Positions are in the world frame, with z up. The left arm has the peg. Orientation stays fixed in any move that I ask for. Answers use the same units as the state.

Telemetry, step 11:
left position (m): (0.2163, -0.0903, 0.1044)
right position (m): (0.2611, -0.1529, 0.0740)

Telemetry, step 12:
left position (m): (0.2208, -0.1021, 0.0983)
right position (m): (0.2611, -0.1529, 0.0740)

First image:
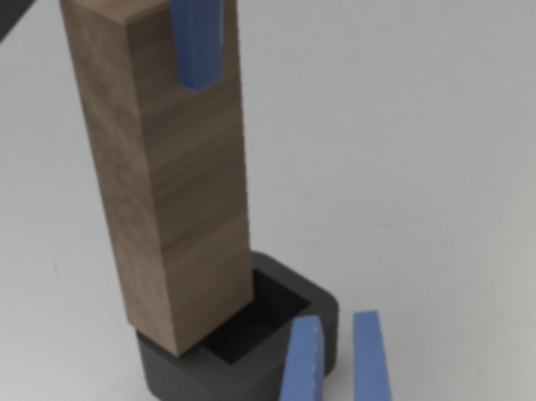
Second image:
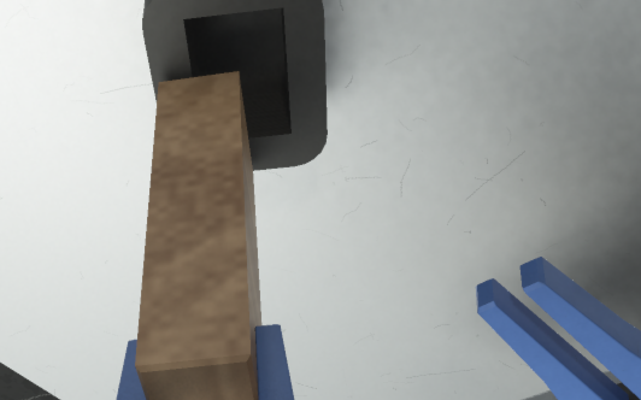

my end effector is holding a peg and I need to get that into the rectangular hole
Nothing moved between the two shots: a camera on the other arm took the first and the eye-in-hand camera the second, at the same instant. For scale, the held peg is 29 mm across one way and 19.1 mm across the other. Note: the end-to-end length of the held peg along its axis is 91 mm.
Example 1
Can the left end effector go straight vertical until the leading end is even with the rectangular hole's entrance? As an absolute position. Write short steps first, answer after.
Now at (0.2208, -0.1021, 0.0983)
Move by (0.0000, 0.0000, -0.0022)
x: 0.2208 + 0.0000 = 0.2208
y: -0.1021 + 0.0000 = -0.1021
z: 0.0983 - 0.0022 = 0.0961
So: (0.2208, -0.1021, 0.0961)
